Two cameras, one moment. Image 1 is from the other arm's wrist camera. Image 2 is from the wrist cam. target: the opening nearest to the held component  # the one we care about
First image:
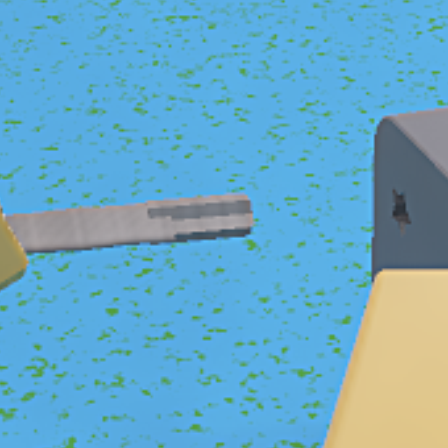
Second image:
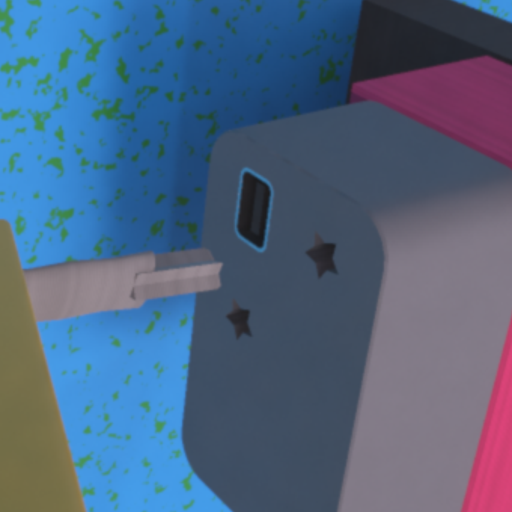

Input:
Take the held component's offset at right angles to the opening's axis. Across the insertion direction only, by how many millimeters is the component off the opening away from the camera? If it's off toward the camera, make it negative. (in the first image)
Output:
+2.6 mm
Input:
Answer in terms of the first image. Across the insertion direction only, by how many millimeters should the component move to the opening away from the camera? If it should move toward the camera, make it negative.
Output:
-2.6 mm
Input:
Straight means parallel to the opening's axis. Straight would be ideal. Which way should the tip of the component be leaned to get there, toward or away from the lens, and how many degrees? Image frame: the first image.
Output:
Away from the lens, 6°
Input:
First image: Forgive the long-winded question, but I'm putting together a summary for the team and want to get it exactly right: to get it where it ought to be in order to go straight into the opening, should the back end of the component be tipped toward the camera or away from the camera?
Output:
Toward
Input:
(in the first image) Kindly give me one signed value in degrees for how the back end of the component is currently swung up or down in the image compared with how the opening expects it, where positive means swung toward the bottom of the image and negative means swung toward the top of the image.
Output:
-4°
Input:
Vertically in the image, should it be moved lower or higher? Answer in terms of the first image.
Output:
Lower
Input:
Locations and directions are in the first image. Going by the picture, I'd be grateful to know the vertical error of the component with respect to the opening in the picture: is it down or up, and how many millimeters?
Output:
Up, 3.0 mm
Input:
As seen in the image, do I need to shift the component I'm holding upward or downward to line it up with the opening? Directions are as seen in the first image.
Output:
downward
